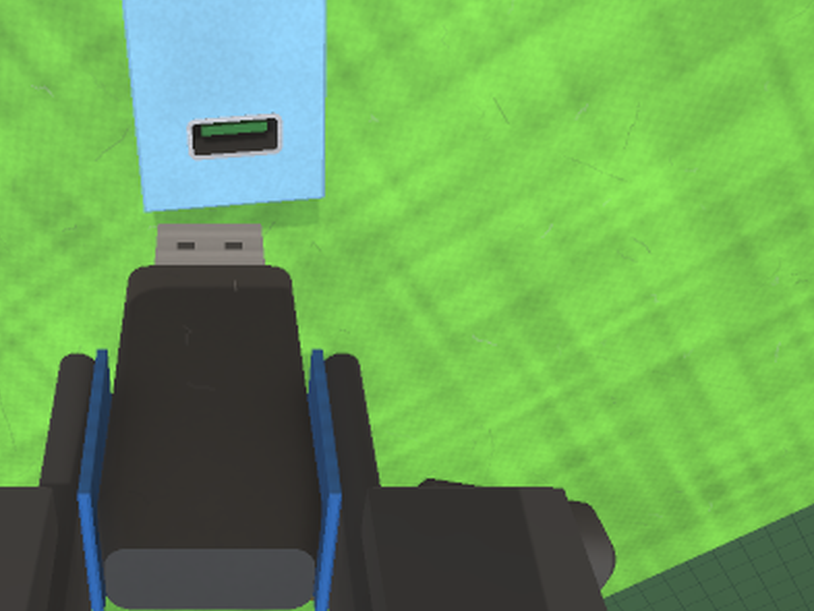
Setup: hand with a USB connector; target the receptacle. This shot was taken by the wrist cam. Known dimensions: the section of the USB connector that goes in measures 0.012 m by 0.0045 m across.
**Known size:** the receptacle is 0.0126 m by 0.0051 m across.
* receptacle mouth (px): (235,136)
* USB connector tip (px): (209,239)
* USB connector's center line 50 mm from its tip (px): (209,553)
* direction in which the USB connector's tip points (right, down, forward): [0.00, -0.54, 0.84]
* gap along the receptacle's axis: 34.6 mm
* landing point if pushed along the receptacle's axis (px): (194,118)

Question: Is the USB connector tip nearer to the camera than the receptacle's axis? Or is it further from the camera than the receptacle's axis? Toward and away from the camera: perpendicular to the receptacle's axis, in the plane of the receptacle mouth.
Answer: nearer

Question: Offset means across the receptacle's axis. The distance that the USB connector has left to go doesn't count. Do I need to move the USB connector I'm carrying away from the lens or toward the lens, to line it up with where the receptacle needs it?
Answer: I need to move it away from the lens.

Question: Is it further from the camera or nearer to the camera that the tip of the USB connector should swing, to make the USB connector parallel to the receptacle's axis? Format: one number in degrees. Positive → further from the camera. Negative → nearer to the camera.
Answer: -3

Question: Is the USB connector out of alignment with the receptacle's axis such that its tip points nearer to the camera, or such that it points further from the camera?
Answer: further

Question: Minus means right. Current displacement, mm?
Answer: 5.4 mm

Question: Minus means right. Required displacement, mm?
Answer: -5.4 mm

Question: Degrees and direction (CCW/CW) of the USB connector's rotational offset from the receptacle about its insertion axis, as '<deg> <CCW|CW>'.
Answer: 3 CW
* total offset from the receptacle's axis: 6.6 mm
